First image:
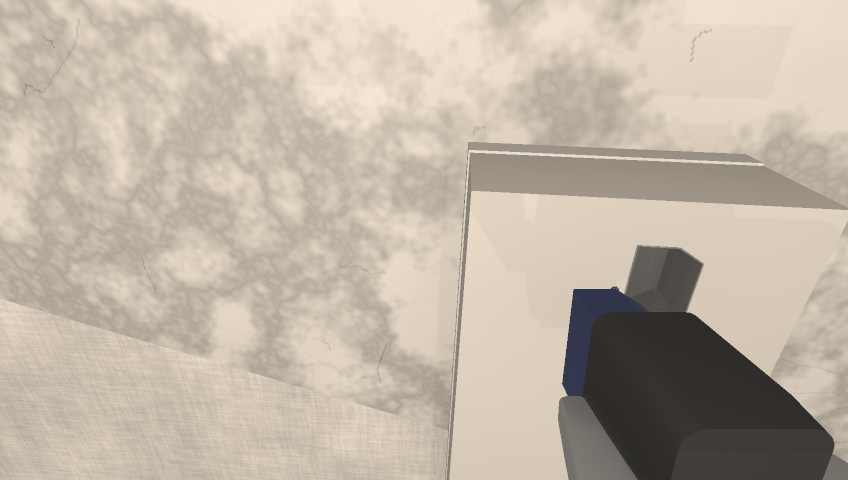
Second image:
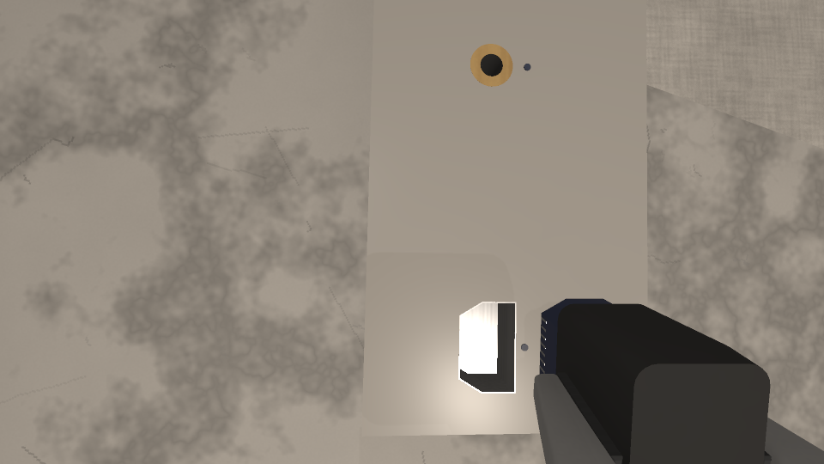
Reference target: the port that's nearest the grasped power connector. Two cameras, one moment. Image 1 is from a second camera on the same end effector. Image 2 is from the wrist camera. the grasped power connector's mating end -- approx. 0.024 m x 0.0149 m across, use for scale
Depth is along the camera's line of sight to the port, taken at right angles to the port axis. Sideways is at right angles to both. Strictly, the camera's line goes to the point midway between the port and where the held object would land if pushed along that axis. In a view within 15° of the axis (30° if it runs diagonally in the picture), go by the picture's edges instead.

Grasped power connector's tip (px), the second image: [570, 345]
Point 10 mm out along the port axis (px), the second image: [498, 356]
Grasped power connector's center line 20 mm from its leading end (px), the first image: [643, 397]
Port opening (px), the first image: [658, 292]
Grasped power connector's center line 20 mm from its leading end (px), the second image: [609, 383]
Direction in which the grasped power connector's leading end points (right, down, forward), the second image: [0.00, -0.10, 1.00]
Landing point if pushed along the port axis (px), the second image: [546, 333]
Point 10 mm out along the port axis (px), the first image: [676, 317]
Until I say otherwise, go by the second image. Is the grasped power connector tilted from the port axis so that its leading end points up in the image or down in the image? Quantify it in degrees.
8 degrees up
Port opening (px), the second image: [487, 347]
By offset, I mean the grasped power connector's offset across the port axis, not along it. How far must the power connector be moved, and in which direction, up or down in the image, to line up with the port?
3.4 mm down
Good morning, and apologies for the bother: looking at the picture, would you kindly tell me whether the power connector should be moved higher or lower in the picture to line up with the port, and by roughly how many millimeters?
Lower, by 3.4 mm
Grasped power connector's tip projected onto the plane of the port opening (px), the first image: [585, 301]
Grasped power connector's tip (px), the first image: [600, 337]
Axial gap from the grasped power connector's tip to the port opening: 14.2 mm
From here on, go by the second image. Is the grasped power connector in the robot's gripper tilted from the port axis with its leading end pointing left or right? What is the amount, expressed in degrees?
5 degrees right
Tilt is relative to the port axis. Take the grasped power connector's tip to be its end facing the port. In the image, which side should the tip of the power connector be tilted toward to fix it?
Left
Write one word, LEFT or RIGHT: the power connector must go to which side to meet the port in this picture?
LEFT
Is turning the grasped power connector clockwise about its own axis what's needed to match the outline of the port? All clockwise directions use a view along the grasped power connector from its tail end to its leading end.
Yes
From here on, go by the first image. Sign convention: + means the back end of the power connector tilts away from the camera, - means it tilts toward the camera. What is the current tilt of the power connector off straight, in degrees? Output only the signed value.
-4
